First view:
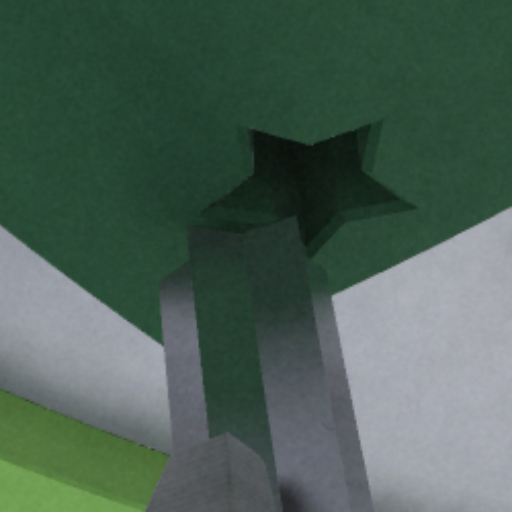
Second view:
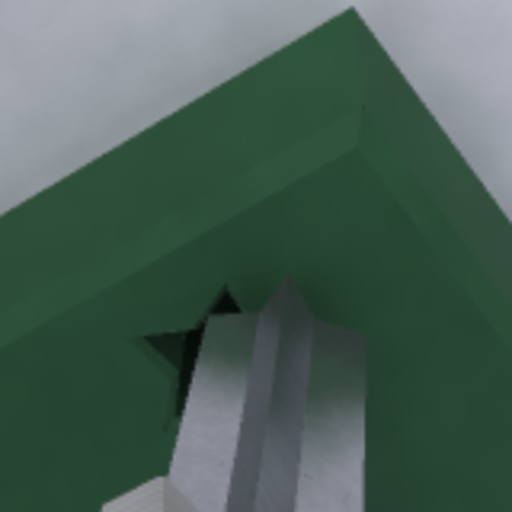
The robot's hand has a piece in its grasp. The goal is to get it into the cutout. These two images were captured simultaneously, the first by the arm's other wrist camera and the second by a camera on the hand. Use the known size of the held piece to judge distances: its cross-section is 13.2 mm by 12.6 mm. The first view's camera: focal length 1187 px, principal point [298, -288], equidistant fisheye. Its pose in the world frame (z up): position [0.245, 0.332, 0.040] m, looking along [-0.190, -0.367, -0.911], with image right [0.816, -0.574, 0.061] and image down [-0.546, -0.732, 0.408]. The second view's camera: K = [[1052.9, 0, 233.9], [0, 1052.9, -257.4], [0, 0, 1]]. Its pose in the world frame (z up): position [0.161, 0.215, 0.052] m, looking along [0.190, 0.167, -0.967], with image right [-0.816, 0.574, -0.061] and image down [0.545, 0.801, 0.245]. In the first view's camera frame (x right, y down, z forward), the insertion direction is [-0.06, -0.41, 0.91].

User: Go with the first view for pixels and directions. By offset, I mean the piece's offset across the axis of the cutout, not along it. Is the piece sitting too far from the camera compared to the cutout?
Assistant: Yes
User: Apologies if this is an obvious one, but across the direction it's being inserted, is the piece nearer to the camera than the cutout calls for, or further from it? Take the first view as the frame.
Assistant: further
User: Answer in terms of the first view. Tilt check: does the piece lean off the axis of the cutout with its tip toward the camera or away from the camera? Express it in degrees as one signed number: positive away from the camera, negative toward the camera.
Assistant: -7
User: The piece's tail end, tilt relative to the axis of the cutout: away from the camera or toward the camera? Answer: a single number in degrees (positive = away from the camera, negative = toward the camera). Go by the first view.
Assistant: +7
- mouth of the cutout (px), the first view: [308, 189]
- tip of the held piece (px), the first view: [241, 252]
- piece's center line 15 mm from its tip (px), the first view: [265, 421]
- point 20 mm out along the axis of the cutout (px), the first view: [329, 406]
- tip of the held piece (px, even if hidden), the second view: [287, 342]
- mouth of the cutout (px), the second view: [225, 370]
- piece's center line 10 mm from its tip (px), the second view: [274, 434]
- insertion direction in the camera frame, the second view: [0.06, -0.25, 0.97]
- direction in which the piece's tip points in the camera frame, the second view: [0.14, -0.13, 0.98]
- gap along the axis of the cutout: 1.9 mm
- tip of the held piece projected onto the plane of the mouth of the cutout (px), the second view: [287, 324]
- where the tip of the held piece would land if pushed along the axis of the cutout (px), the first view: [240, 234]
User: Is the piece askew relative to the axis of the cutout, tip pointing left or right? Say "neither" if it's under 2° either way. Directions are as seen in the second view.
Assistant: right
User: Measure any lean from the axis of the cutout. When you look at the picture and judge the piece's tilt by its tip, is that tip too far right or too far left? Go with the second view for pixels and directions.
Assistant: The tip is too far right.
